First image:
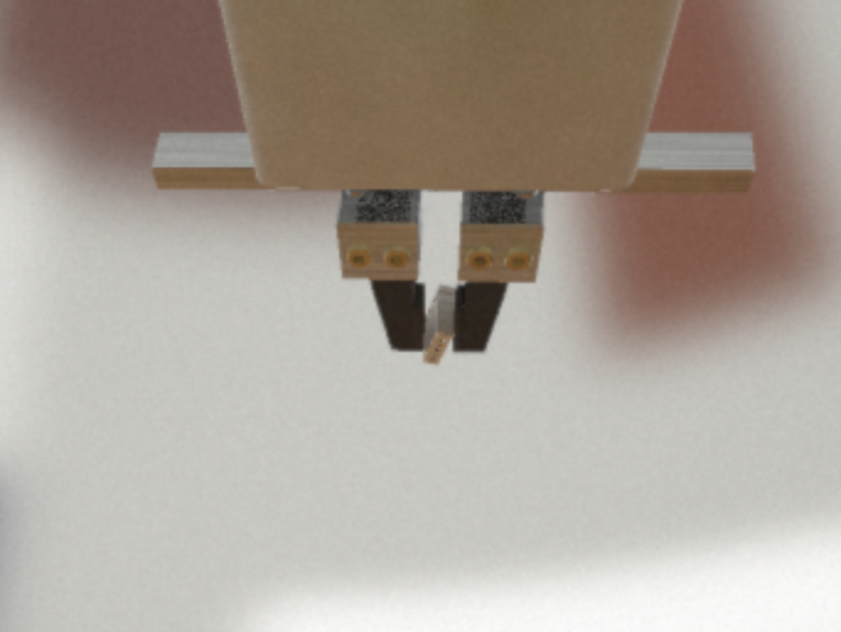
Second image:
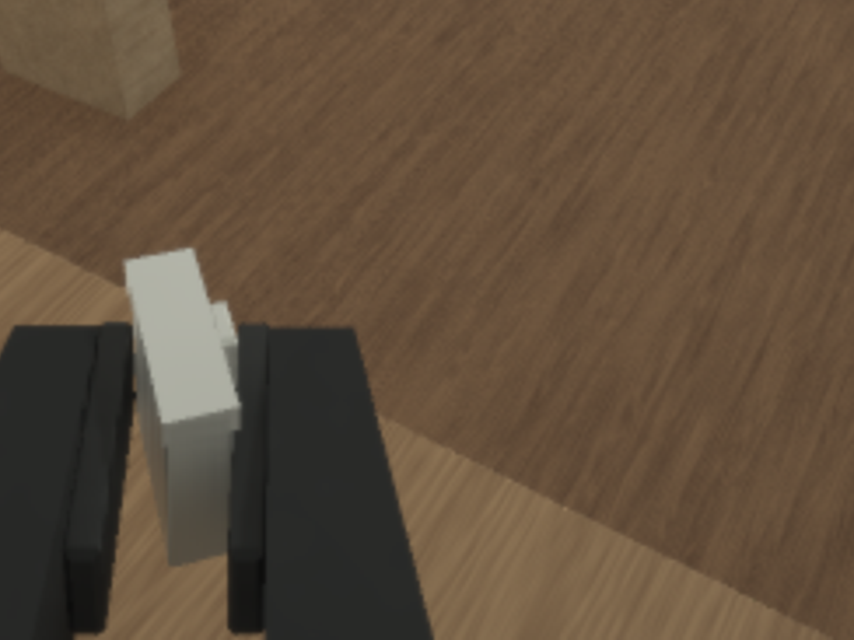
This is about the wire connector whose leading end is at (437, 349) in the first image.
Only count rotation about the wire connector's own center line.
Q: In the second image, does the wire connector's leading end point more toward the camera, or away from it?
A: away
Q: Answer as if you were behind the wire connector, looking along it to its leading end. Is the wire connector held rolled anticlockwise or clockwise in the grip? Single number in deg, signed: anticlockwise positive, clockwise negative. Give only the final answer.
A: 16
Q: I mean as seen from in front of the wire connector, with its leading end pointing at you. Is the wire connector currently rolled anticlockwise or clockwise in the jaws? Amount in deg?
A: clockwise, 16°
